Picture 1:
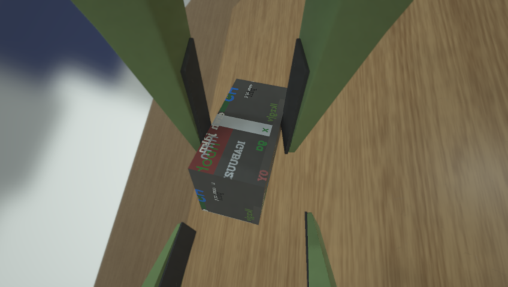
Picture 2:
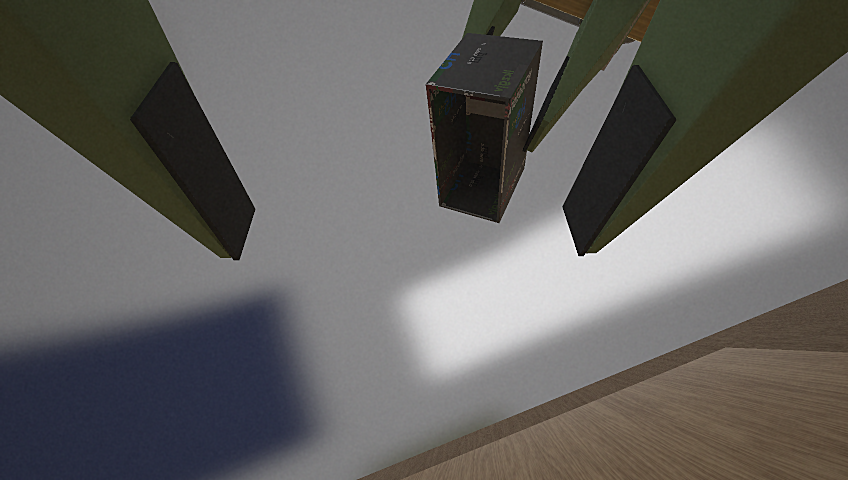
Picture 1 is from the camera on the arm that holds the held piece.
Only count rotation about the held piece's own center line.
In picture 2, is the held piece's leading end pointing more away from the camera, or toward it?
toward

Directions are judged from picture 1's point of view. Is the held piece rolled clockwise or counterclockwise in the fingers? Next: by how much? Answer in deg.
15.9 deg clockwise

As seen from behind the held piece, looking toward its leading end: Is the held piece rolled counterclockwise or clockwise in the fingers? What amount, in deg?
15.9 deg clockwise

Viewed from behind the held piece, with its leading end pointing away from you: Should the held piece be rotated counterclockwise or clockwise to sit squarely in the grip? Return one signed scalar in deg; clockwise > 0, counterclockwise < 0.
-15.9

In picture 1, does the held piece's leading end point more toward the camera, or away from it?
away
